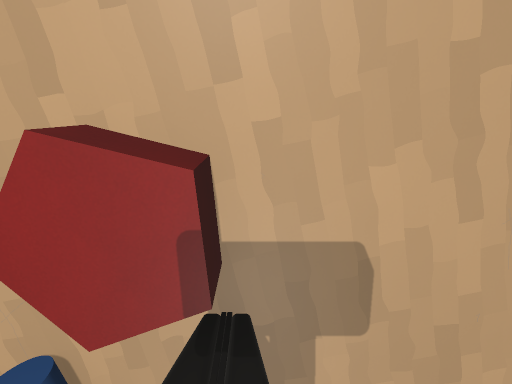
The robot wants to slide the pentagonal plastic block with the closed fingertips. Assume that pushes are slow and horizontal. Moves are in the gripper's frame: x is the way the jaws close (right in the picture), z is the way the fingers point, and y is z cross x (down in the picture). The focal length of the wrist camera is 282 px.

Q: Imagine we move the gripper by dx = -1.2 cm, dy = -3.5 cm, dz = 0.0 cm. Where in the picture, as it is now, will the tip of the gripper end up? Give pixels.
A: (186, 234)

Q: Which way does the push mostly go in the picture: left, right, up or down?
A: up

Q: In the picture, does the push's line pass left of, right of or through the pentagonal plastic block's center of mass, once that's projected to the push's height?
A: Right of it

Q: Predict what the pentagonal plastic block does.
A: It slides, and turns counterclockwise by about 20° (seen from above).
